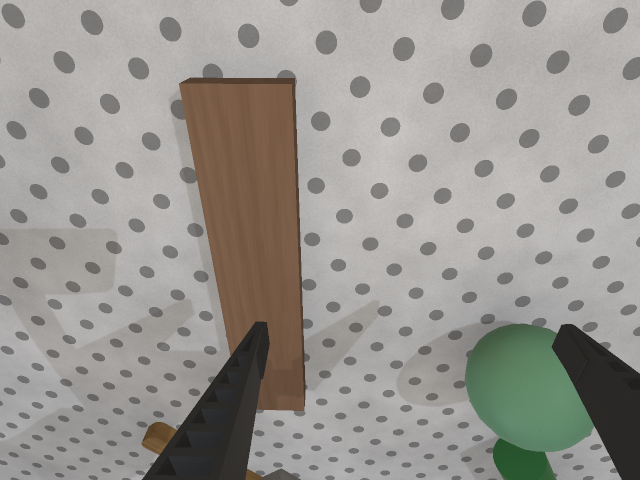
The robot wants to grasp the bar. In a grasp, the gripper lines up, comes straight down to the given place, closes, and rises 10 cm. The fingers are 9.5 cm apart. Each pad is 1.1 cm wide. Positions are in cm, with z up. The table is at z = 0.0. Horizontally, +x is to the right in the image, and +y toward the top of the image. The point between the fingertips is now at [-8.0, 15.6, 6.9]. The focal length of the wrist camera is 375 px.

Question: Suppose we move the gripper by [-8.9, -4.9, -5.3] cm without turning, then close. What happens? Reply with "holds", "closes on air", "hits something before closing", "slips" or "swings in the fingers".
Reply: closes on air
